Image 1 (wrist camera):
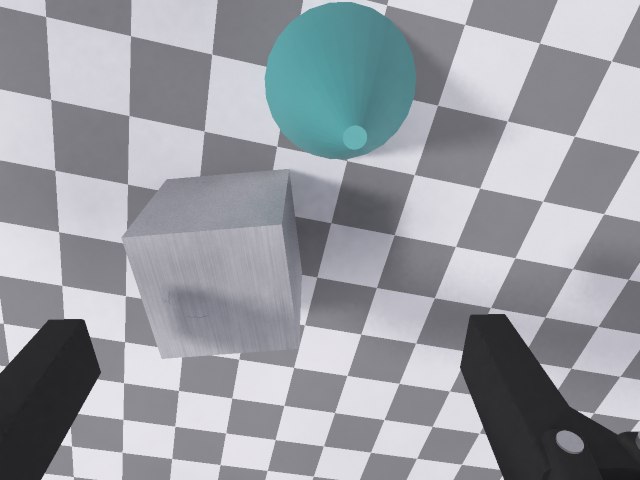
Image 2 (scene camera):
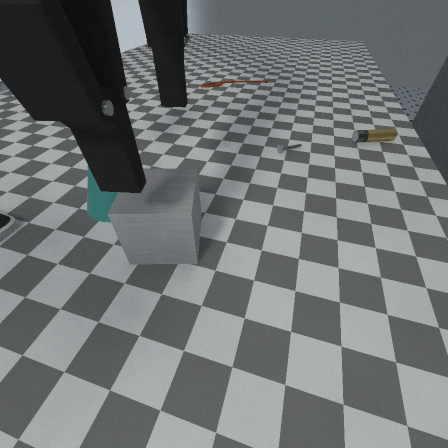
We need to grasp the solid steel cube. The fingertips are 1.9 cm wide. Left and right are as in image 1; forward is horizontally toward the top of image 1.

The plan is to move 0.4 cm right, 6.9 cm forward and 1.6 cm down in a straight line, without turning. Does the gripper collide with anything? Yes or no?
No
